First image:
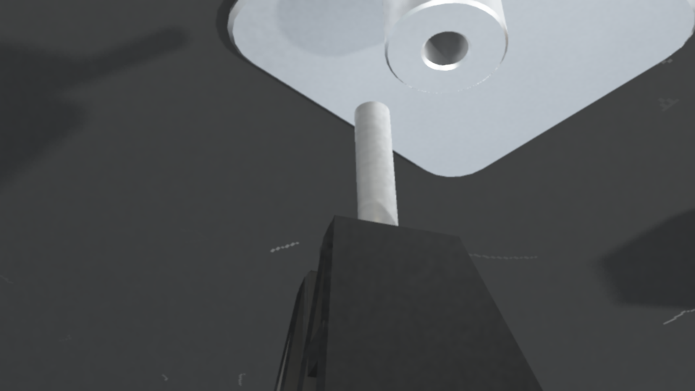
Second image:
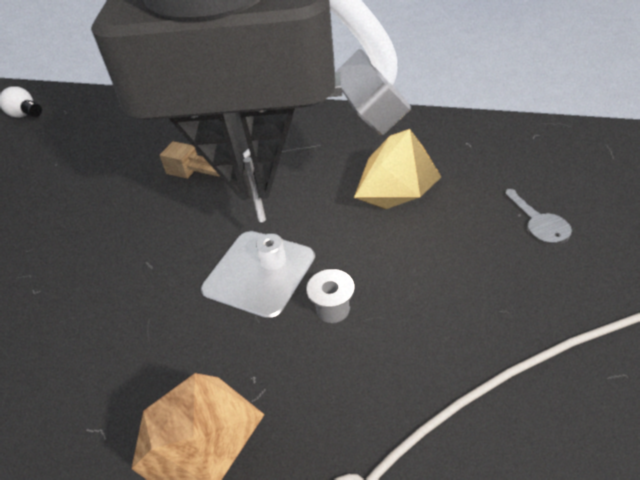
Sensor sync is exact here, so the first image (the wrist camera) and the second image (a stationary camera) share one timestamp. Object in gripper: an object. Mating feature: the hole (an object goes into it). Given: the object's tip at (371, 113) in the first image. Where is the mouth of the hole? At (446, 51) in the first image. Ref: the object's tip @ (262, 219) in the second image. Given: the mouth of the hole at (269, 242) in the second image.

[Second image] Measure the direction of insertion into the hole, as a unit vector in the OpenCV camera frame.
[0.09, 0.70, 0.71]
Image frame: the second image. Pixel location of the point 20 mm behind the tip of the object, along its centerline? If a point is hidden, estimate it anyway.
(256, 196)
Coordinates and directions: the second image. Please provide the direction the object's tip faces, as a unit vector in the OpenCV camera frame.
[0.10, 0.68, 0.73]
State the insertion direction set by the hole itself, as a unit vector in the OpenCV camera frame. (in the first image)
[0.00, -0.80, 0.60]
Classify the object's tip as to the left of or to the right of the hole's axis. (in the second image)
Left
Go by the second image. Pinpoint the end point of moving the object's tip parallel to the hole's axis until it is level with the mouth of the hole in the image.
(264, 232)
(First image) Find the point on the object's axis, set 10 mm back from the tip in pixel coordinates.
(375, 174)
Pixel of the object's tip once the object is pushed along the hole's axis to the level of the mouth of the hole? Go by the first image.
(370, 52)
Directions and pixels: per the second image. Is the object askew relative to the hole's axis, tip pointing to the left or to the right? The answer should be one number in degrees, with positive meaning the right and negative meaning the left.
1
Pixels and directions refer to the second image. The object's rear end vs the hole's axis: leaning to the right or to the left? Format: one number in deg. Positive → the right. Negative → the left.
-1
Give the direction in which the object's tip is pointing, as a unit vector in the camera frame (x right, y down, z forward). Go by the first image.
[-0.03, -0.81, 0.59]
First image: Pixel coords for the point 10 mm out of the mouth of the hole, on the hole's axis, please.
(452, 102)
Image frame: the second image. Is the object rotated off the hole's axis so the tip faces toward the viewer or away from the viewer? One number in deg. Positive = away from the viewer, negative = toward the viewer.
1
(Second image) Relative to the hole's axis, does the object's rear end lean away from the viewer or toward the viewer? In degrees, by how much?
Toward, 1°
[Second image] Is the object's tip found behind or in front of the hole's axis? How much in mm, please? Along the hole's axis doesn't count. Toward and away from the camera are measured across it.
Behind, 10.5 mm
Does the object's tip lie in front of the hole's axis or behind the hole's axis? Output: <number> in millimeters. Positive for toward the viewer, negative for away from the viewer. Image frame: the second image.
-10.5
